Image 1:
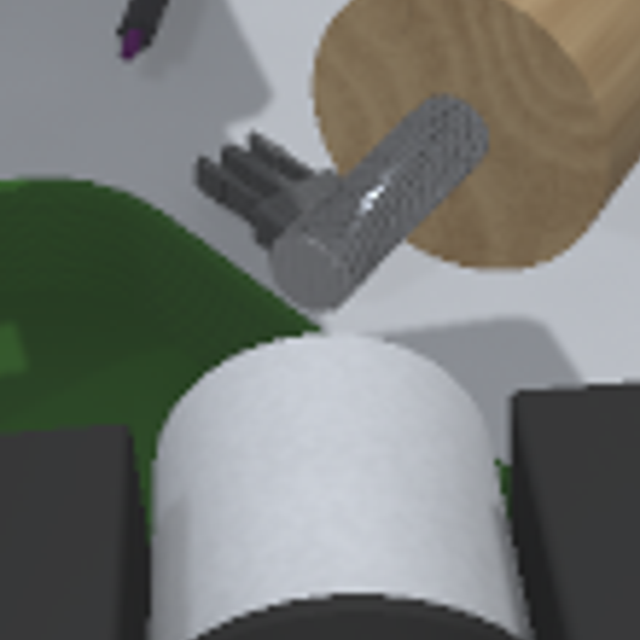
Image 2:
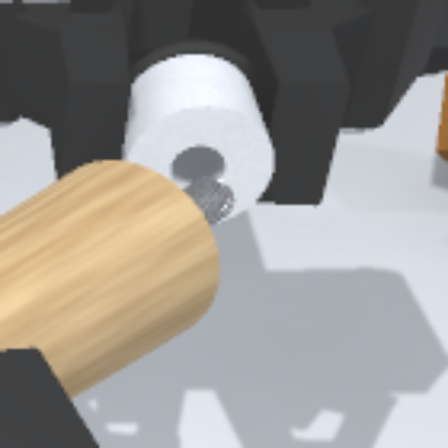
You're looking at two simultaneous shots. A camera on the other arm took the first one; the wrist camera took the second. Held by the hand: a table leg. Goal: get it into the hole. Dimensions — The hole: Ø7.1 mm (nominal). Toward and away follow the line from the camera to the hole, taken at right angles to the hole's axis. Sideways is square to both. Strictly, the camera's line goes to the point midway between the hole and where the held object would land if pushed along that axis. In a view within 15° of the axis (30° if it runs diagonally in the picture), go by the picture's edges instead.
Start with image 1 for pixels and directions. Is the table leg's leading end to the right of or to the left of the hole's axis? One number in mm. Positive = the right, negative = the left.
-0.1

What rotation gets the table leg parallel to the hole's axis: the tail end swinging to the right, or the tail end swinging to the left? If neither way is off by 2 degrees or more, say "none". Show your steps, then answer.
Tip at (305, 275)
30 mm back along its center line: (520, 64)
If it were straight, that would be at (286, 62)
The difference has a component of 228.5 px to the right
At about 13.32 px/mm, that's 228.5 / 13.32 = 17.2 mm
Its tail end leans asin(17.2 / 30) = 35° that way, so its tip points to the left
Final answer: left

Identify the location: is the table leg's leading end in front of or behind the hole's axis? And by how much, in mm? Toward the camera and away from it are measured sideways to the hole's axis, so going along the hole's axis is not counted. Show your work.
Image 1: tip at (305, 275), hole at (323, 471)
Image 2: tip at (213, 197), hole at (197, 168)
Let g be the gap along the axis, d the offset away from image 1's camera, and s the offset to the right in image 1
s ≈ -0.1 mm
In image 1 it looks 12.4 mm out along the axis: 0.64 g - 0.77 d = 12.4
In image 2 it looks 4.1 mm out along the axis: 0.45 g + 0.85 d - 0.27 s = 4.1
Solving: g = 15.4 mm, d = -3.3 mm
Final answer: in front, 3.3 mm

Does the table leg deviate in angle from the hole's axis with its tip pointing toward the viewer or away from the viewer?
away
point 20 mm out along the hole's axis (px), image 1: (306, 278)
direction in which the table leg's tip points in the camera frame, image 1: [-0.58, 0.53, -0.62]
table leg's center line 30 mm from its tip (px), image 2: (72, 283)
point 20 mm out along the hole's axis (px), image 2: (212, 236)
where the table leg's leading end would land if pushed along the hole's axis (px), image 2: (201, 147)
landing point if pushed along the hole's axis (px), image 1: (318, 426)

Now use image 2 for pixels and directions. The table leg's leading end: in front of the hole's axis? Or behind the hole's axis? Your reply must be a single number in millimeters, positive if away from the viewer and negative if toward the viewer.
-3.1

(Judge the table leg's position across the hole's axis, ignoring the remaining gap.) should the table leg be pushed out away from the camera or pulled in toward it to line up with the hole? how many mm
pushed out away from the camera, 3.1 mm
